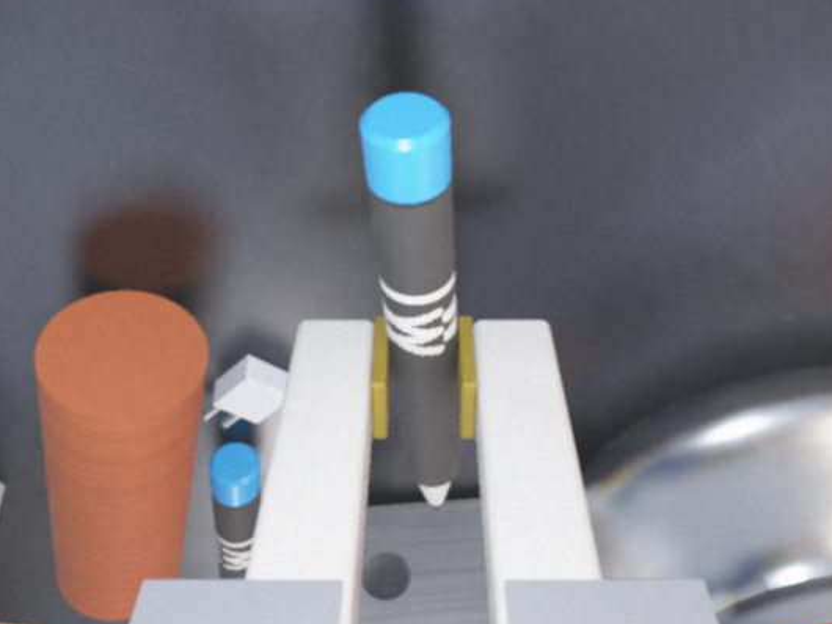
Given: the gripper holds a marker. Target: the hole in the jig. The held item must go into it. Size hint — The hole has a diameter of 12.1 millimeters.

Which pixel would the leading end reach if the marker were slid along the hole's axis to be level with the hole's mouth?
(437, 564)
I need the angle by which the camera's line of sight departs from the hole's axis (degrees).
24°
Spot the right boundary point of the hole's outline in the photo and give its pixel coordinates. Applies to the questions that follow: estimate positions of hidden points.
(410, 574)
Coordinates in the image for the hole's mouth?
(386, 576)
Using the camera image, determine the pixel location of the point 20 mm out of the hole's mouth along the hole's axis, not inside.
(381, 538)
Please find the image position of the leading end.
(436, 509)
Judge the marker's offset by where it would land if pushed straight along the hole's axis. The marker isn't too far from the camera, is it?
Yes, it is.
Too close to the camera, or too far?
Too far.
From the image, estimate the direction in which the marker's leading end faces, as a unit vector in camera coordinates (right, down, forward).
[0.05, 0.67, 0.74]
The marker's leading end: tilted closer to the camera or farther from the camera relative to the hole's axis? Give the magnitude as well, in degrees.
farther, 1°
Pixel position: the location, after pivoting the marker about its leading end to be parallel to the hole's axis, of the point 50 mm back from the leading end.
(435, 376)
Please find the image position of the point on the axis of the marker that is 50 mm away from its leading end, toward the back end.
(426, 381)
